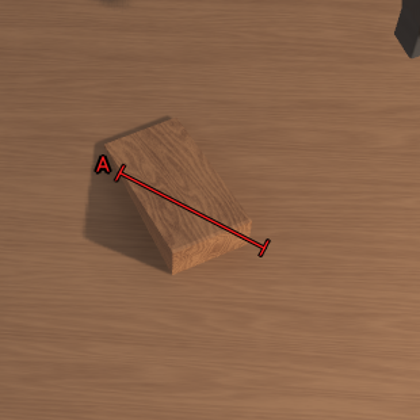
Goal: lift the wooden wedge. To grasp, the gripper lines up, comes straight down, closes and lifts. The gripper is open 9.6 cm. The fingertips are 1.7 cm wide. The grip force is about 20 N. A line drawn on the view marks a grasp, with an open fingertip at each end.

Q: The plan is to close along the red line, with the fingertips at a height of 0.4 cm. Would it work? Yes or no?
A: No
